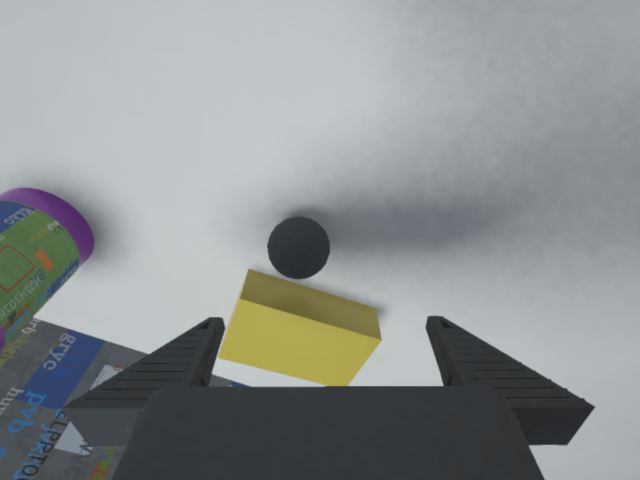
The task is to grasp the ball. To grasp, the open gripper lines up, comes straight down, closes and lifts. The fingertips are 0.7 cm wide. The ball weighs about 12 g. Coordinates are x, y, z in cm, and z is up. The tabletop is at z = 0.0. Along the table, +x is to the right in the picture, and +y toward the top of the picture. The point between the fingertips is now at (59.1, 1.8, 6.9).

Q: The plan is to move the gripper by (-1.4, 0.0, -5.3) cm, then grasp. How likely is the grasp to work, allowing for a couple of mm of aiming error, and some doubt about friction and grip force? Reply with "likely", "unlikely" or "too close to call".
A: likely

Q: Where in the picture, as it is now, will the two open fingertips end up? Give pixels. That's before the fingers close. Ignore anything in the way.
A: (222, 248) and (375, 247)

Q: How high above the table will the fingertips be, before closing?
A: 1.6 cm

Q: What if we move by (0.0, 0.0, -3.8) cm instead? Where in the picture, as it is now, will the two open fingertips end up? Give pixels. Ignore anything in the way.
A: (242, 266) and (407, 264)

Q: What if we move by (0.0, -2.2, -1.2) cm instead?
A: (237, 336) and (411, 335)

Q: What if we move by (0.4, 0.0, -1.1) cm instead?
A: (238, 303) and (428, 302)
